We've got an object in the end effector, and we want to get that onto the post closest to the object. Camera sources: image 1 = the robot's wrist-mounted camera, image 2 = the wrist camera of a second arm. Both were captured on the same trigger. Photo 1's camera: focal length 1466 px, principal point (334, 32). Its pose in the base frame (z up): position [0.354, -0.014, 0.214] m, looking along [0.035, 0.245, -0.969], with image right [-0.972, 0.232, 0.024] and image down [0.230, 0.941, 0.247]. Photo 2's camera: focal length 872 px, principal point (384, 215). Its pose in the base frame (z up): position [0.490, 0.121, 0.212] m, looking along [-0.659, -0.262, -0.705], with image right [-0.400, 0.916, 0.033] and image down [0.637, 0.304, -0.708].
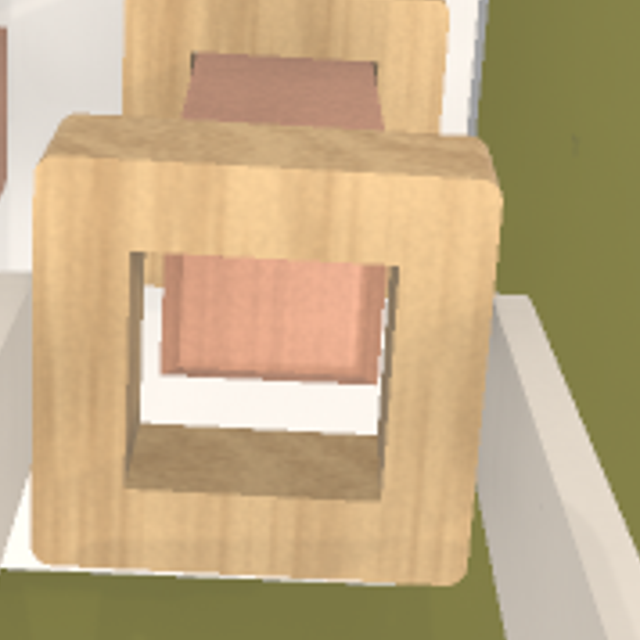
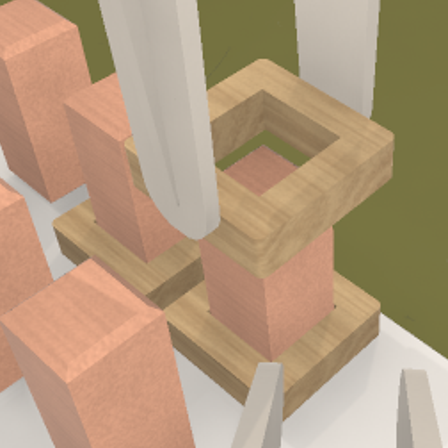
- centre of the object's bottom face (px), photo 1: (264, 320)
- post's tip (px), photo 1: (274, 287)
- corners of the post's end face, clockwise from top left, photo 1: (186, 196), (373, 206), (360, 376), (178, 367)
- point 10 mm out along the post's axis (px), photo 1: (273, 333)
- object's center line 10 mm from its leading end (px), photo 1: (259, 371)
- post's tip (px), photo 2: (261, 183)
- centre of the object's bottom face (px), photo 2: (264, 180)
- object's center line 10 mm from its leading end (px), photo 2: (261, 145)
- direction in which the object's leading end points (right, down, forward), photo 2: [-0.03, 0.69, 0.72]
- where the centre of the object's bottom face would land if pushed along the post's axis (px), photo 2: (265, 190)
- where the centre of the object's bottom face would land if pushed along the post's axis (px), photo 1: (265, 307)
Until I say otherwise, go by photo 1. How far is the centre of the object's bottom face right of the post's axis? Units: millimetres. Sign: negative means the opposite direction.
-0.8
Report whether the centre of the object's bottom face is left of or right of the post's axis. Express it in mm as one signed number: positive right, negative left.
-0.8
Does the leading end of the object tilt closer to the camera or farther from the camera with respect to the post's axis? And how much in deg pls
1 deg closer
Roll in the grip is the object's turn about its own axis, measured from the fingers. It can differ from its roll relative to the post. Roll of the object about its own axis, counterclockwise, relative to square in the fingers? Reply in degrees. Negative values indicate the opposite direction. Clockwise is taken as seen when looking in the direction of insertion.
0
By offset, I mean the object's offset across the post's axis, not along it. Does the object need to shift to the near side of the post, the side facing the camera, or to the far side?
near
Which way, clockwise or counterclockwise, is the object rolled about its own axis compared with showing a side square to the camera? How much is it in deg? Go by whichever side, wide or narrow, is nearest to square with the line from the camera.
2 deg counterclockwise
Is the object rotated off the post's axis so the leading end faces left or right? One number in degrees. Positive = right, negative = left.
1
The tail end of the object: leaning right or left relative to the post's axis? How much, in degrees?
1 deg left
